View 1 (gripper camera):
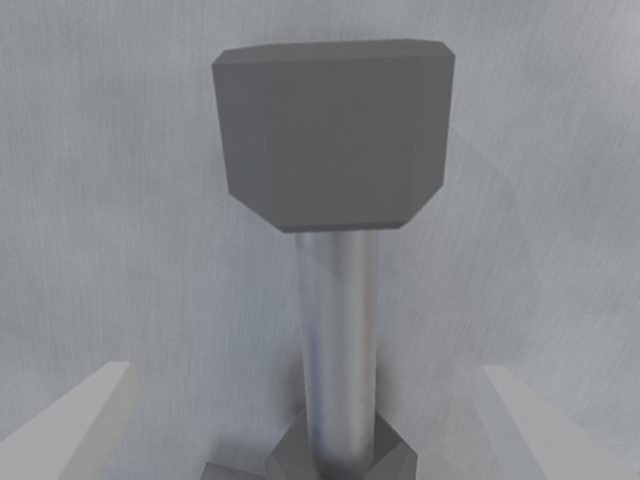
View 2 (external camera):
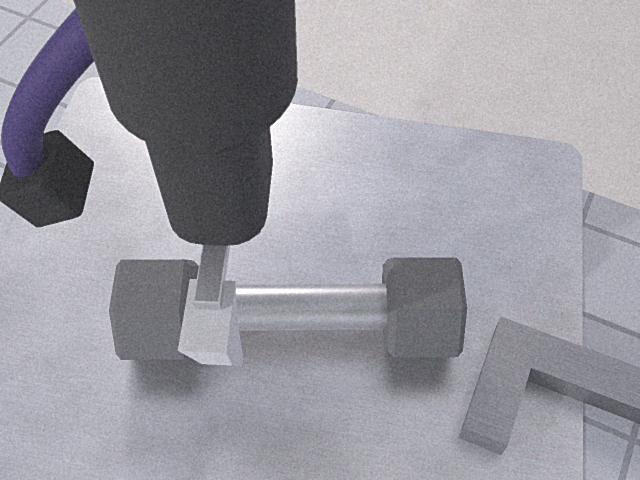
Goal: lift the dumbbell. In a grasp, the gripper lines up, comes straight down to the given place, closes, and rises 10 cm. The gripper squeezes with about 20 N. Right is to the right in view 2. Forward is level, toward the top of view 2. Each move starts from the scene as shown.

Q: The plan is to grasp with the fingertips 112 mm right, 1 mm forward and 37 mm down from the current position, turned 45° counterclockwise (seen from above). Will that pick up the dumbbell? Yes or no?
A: No

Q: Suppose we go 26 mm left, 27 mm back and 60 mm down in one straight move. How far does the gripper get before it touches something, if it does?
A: About 43 mm
